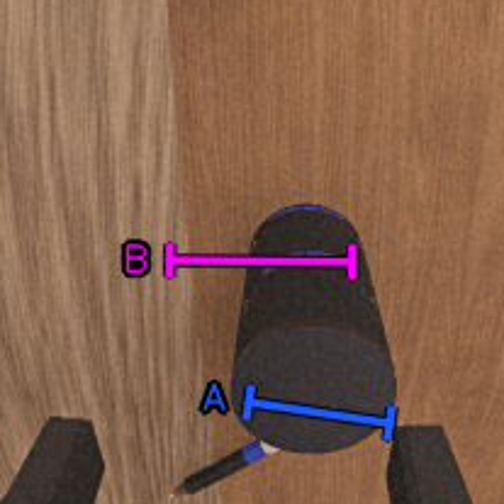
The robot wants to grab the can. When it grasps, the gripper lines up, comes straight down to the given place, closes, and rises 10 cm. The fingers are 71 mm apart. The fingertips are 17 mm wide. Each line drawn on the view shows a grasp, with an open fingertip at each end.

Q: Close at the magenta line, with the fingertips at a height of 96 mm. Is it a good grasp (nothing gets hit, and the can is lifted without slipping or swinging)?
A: No
